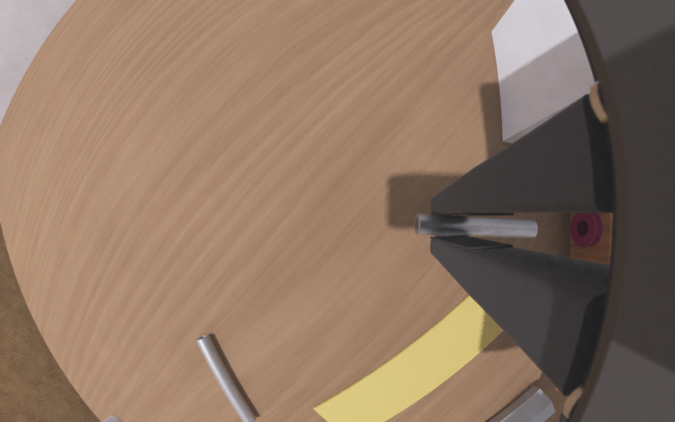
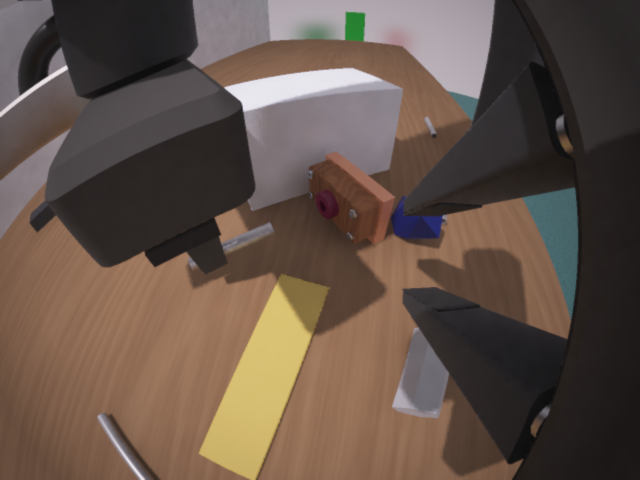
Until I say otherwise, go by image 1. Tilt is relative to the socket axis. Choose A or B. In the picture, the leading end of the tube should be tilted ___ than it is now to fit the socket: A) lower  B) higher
B
